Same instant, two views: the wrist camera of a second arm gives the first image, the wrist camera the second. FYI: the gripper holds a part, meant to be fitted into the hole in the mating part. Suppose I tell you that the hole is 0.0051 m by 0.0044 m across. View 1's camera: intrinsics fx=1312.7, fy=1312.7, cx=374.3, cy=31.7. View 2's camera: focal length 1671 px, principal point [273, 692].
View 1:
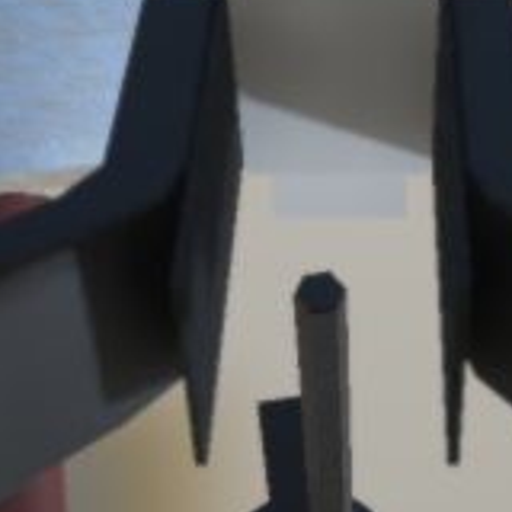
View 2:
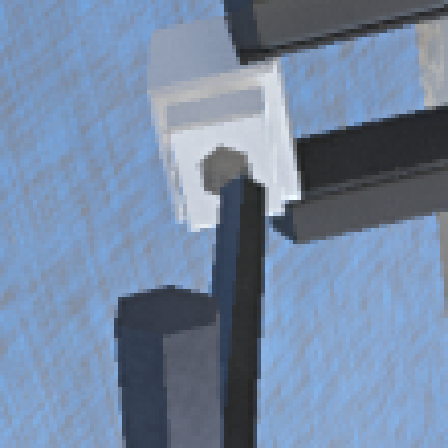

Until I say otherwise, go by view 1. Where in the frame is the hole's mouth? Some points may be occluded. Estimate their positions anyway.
[341, 175]

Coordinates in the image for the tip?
[319, 290]

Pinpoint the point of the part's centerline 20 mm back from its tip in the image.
[326, 419]

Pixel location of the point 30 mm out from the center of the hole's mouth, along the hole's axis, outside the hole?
[347, 403]

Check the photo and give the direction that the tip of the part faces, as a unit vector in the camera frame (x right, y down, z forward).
[0.00, -0.71, -0.70]

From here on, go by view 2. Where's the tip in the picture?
[244, 199]

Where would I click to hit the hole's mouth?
[225, 173]

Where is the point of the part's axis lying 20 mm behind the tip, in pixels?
[235, 310]

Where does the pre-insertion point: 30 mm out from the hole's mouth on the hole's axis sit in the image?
[228, 329]

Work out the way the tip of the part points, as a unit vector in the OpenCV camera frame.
[0.02, -0.62, 0.78]

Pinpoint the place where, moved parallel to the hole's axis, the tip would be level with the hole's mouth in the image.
[242, 148]

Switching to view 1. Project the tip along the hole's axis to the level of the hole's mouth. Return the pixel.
[315, 195]

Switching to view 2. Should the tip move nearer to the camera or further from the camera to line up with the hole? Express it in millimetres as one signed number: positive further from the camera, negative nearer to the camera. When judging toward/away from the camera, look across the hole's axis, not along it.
2.1

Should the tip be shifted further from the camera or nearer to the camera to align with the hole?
further

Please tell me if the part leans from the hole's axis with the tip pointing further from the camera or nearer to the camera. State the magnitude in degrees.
0.5° nearer

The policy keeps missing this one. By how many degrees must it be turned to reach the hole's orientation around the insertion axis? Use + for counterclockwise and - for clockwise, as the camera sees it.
9.9°

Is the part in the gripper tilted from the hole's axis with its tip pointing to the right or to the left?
right

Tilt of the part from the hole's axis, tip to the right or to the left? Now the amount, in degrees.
2.7° right

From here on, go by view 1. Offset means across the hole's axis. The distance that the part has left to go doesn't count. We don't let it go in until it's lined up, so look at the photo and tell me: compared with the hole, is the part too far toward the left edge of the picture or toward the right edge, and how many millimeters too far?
Toward the left edge, 1.9 mm
